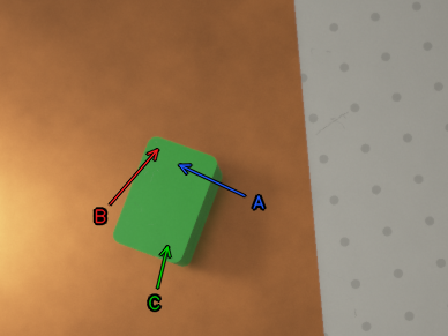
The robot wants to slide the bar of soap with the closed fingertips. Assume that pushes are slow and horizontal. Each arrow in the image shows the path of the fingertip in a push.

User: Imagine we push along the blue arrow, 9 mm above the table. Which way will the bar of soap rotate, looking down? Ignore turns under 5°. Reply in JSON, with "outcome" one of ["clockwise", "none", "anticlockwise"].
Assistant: {"outcome": "anticlockwise"}
